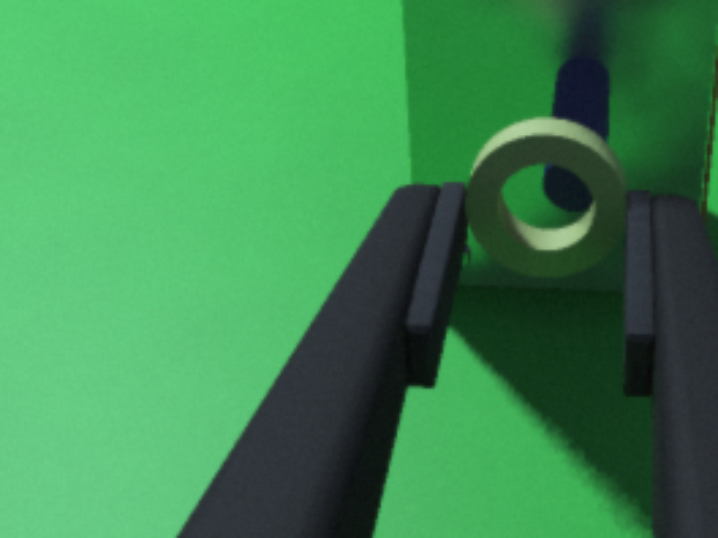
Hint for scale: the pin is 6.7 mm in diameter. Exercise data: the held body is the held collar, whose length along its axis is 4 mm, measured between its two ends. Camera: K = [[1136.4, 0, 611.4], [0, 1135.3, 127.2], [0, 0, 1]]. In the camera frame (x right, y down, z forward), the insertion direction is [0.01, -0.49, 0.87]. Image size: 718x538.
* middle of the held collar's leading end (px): (548, 188)
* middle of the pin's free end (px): (574, 185)
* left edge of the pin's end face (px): (542, 182)
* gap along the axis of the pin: 5.2 mm
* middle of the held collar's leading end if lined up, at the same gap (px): (572, 213)
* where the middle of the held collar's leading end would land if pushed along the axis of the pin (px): (551, 161)
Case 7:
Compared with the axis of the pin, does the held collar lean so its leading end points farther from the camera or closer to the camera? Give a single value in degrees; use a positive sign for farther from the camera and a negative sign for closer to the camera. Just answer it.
5
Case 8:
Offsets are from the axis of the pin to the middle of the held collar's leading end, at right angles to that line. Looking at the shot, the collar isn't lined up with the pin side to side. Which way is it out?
Left
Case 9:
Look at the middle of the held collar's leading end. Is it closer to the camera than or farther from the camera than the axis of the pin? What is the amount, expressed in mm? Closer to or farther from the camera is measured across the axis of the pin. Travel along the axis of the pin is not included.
2.6 mm closer
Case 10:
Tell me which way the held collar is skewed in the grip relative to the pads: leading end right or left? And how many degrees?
0 deg
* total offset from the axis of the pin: 3.7 mm
